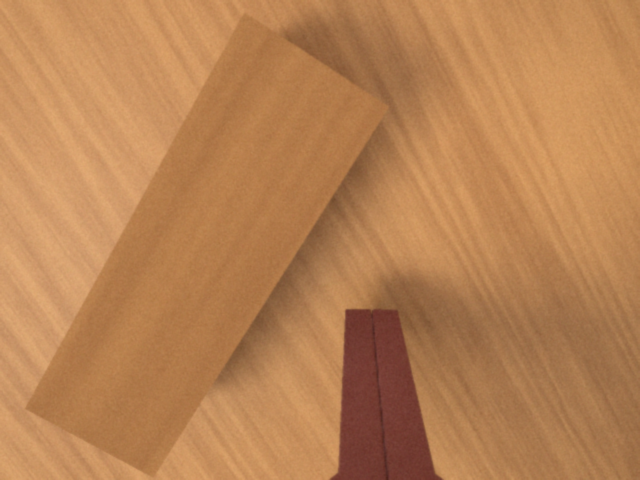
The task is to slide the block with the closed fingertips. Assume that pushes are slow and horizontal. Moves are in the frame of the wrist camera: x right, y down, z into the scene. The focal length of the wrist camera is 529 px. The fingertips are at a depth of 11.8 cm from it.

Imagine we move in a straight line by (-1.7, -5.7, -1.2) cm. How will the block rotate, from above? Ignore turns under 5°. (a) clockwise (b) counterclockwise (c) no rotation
b

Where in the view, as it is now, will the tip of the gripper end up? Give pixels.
(292, 64)

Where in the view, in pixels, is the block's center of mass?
(212, 248)
